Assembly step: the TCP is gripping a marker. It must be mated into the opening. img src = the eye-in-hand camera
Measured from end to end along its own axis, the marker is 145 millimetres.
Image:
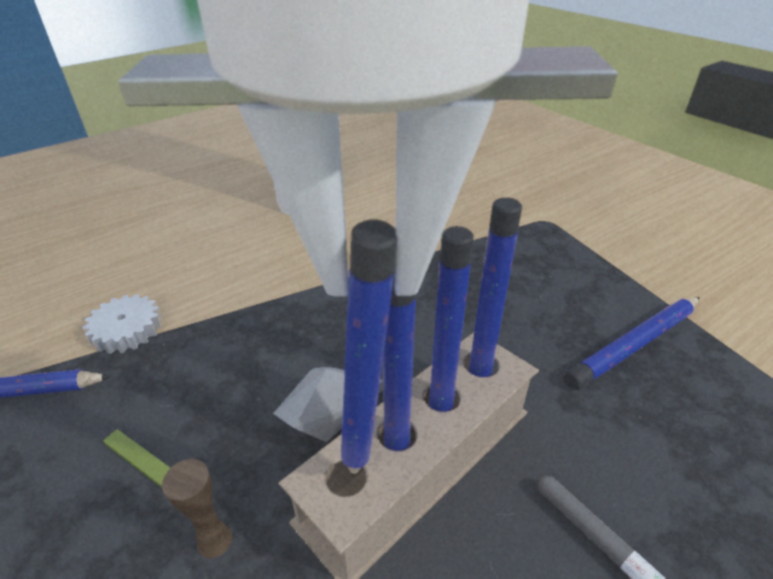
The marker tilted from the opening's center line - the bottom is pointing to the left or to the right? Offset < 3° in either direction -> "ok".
Left
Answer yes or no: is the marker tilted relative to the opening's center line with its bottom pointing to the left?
Yes
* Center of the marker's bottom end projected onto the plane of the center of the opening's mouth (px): (353, 476)
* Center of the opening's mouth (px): (345, 476)
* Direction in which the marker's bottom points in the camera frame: [-0.07, 0.71, 0.70]
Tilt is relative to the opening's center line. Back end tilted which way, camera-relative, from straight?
Toward the camera.
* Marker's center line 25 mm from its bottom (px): (355, 447)
